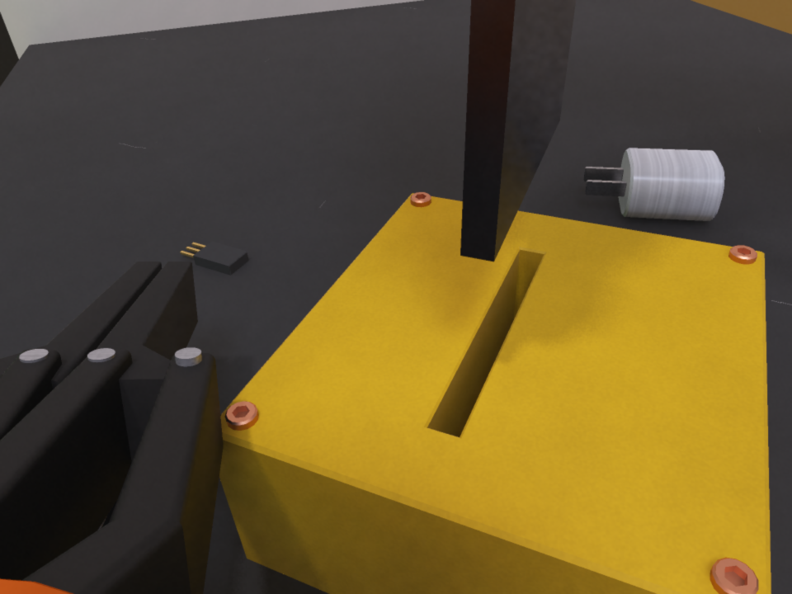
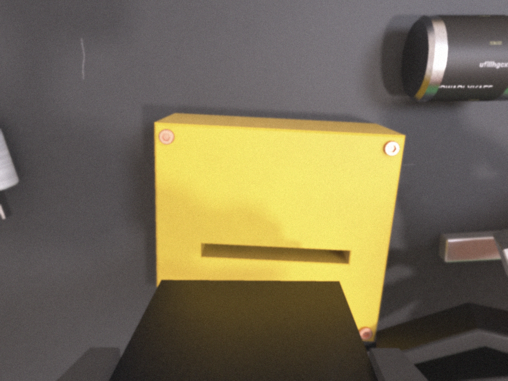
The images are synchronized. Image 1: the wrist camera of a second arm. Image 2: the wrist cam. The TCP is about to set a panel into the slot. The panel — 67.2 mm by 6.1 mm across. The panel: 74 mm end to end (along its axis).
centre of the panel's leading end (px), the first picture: (518, 176)
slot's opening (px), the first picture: (494, 325)
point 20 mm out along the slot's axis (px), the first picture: (499, 253)
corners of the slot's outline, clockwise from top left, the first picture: (519, 248), (544, 252), (459, 435), (427, 425)
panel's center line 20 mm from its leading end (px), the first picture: (528, 82)
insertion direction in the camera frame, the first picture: [0.05, 0.80, 0.60]
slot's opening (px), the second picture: (275, 254)
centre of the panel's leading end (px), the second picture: (250, 287)
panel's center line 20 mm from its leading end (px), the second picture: (248, 315)
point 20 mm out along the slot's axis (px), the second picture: (277, 274)
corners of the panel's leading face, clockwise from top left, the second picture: (161, 279), (339, 280), (338, 295), (162, 293)
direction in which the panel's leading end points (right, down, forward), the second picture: [0.02, -0.26, 0.97]
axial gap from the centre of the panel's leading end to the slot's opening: 33 mm
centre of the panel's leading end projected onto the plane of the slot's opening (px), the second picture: (251, 252)
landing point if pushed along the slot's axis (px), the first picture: (509, 299)
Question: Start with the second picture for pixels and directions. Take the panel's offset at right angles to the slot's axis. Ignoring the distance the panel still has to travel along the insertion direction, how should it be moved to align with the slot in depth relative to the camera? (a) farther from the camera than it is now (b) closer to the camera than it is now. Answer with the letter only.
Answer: a
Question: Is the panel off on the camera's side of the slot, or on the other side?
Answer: the camera's side
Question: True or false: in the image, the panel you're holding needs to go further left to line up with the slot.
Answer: False
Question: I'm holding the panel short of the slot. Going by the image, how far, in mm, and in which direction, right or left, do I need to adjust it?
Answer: 11 mm, right
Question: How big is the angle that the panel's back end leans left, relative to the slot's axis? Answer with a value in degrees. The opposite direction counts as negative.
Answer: +1
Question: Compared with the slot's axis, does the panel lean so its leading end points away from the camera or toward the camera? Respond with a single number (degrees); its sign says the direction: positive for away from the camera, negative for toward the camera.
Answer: +1
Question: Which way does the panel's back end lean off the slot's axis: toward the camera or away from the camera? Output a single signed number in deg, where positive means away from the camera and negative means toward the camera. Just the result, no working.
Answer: -1
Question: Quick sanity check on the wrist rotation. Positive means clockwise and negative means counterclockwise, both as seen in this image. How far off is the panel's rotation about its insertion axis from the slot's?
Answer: -3°
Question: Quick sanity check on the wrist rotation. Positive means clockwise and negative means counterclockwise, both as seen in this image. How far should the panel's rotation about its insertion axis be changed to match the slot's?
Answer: 3°
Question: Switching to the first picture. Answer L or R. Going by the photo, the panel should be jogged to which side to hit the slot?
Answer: L
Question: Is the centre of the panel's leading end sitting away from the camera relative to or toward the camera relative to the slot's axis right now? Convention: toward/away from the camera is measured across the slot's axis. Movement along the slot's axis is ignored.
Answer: away
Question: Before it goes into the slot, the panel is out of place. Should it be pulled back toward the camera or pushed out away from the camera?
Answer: Pulled back
